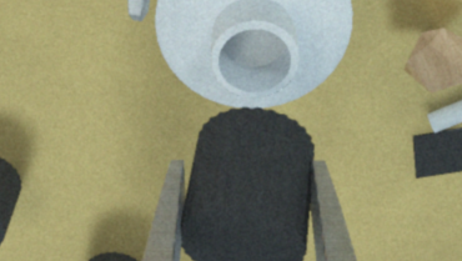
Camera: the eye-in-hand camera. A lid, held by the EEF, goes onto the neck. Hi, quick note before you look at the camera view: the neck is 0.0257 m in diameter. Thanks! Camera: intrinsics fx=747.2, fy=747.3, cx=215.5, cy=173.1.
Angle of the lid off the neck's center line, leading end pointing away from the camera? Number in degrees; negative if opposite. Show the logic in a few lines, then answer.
If it were straight, the lid would be seen about 37° from end-on
It's seen about 50° from end-on
Its back end leans 50 - 37 = 13° further from the camera, so its leading end points nearer to the camera
Answer: -13
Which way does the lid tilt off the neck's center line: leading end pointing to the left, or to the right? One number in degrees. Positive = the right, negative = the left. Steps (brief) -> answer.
Leading end at (255, 147)
30 mm back along its center line: (242, 241)
If it were straight, that would be at (258, 223)
The difference has a component of 16.6 px to the left
At about 4.17 px/mm, that's 16.6 / 4.17 = 4.0 mm
Its back end leans asin(4.0 / 30) = 8° that way, so its leading end points to the right
Answer: 8
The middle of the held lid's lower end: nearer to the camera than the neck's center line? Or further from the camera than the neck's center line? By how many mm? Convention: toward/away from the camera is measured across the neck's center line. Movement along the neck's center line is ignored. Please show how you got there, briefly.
Leading end at (255, 147), neck at (254, 61)
Gap along the axis ≈ 28.3 mm
Pushed straight on, it lands at (253, 90)
Its miss has a component of 28.2 px further from the camera
Scale that way ≈ 2.94 px/mm
Offset = 28.2 / 2.94 = 9.6 mm
Answer: Further, 9.6 mm
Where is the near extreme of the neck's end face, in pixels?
(253, 23)
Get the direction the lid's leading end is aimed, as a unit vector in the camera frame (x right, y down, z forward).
[0.14, -0.78, 0.60]
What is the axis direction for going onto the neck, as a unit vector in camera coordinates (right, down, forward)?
[0.02, -0.63, 0.78]
